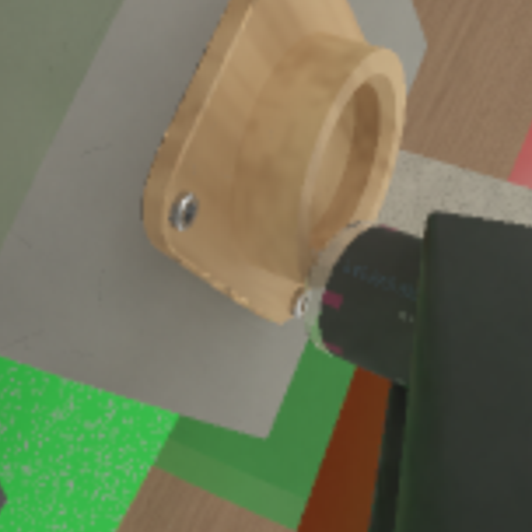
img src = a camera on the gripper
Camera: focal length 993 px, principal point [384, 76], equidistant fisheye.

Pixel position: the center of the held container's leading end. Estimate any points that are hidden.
[338, 282]
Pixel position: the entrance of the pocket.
[355, 170]
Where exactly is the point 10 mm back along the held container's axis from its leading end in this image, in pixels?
[389, 302]
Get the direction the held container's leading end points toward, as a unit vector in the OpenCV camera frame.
[-0.81, -0.20, 0.55]
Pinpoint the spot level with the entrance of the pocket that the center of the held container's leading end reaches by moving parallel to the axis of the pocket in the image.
[325, 277]
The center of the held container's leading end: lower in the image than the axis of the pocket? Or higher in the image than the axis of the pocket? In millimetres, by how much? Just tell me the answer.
Lower, 17.7 mm
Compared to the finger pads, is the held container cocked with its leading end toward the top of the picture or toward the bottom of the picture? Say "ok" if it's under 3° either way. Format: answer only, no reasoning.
Down
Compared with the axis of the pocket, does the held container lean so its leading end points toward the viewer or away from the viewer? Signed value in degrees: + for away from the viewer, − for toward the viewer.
14
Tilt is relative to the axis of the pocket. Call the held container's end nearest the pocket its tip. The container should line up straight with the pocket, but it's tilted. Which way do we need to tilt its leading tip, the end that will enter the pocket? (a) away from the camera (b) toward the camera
b
